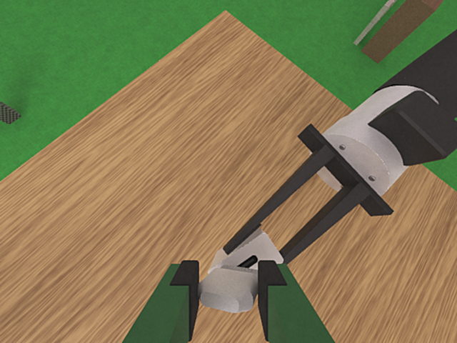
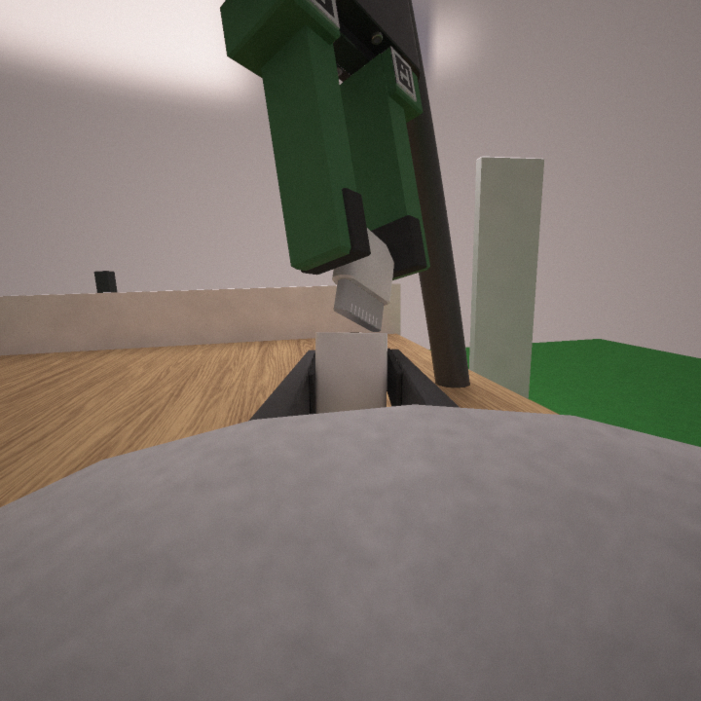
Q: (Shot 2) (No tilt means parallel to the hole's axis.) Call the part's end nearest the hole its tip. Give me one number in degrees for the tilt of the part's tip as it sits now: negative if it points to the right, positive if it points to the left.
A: +7°
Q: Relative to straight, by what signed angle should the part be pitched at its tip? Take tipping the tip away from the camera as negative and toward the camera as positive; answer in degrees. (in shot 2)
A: -18°
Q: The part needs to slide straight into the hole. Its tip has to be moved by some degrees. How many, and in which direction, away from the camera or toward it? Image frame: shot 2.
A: 18 degrees, away from the camera.
